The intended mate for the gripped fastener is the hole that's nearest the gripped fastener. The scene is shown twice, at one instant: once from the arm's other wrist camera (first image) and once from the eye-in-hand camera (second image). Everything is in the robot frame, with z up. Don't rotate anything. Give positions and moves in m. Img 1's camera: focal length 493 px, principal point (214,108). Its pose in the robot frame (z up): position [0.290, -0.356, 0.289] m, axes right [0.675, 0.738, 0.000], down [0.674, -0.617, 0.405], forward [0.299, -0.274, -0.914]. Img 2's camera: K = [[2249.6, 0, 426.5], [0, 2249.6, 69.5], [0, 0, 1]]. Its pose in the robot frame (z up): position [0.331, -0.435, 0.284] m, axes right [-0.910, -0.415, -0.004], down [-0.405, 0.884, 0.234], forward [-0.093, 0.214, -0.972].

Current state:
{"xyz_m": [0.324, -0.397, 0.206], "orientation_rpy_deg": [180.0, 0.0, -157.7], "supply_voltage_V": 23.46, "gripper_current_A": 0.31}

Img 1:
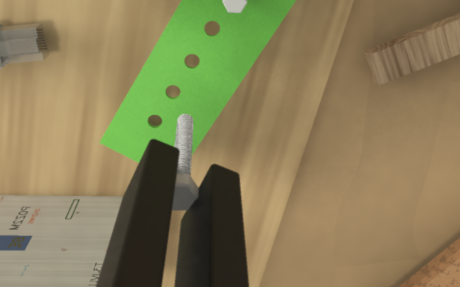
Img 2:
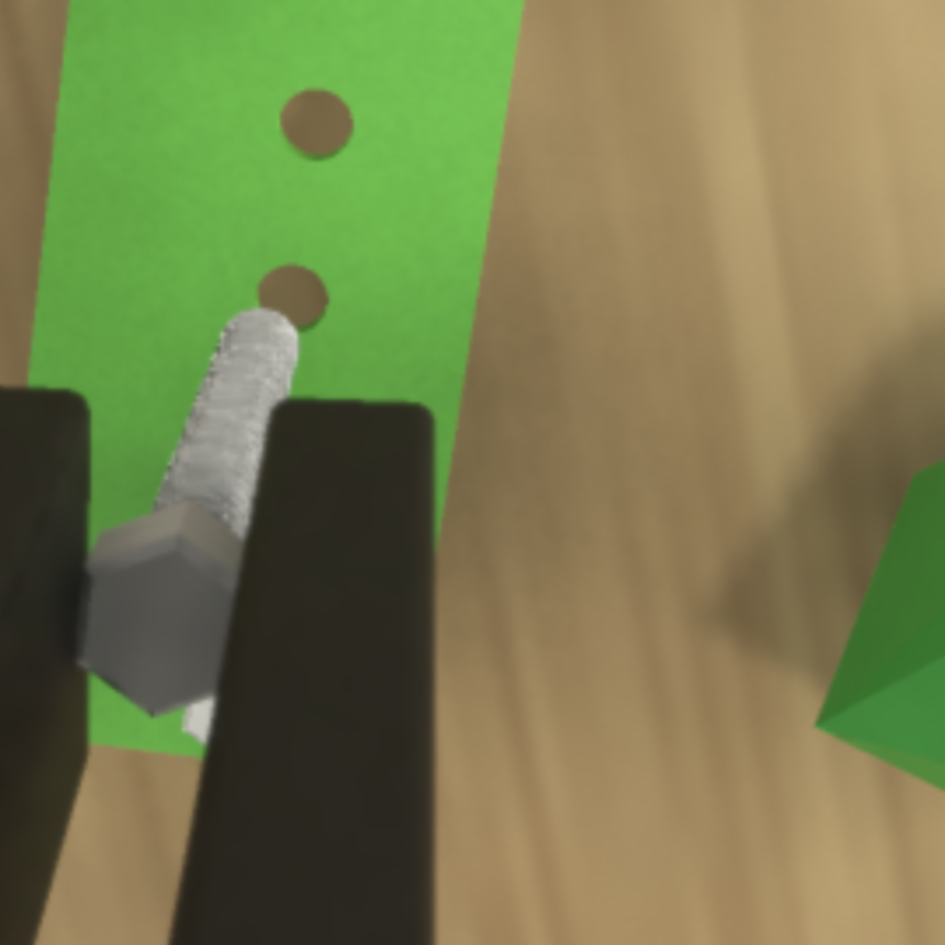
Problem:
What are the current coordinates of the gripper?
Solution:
[0.324, -0.397, 0.206]

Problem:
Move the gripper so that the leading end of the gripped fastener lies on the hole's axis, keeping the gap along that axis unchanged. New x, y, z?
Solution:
[0.323, -0.397, 0.206]
